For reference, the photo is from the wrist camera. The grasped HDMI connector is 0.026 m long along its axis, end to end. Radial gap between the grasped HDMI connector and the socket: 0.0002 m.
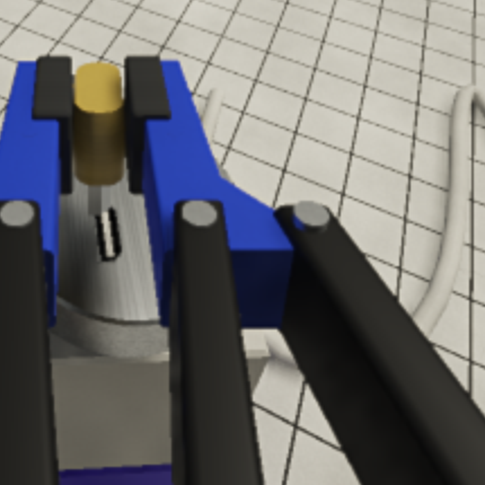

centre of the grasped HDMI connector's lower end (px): (98, 190)
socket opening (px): (107, 230)
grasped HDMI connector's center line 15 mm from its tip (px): (98, 133)
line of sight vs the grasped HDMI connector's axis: 46°
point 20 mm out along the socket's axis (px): (117, 170)
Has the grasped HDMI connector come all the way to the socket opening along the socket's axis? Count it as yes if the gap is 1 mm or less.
no
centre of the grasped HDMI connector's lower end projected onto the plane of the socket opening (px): (93, 227)
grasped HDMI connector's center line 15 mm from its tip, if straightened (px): (104, 141)
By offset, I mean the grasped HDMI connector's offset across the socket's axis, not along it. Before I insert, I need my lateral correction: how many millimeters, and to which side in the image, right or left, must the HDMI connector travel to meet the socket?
3.2 mm, right
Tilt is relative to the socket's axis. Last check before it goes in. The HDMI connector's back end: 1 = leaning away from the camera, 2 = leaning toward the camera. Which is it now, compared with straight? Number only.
1
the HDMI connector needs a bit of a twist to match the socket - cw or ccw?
ccw
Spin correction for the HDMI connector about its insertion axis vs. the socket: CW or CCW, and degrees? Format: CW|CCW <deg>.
CCW 5
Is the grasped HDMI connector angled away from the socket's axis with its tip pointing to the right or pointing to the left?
right
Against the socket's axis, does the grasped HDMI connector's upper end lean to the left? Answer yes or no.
yes
